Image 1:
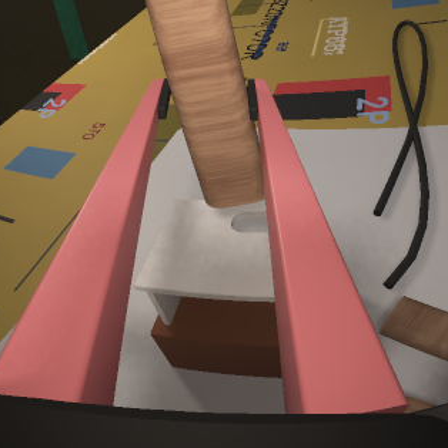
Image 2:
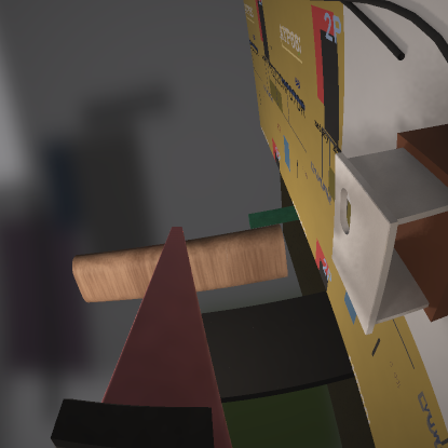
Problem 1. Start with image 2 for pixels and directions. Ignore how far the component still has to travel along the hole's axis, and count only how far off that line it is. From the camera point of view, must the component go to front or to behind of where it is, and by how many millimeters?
To behind, 15.1 mm
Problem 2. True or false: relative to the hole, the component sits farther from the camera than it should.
False
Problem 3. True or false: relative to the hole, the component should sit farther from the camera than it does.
True
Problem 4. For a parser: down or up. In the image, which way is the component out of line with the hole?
down
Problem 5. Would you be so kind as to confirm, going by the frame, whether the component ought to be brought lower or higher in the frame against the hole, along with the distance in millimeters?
Higher, 12.0 mm
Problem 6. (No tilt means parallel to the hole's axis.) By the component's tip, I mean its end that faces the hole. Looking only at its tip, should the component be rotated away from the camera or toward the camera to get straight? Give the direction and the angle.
Away from the camera, 2°
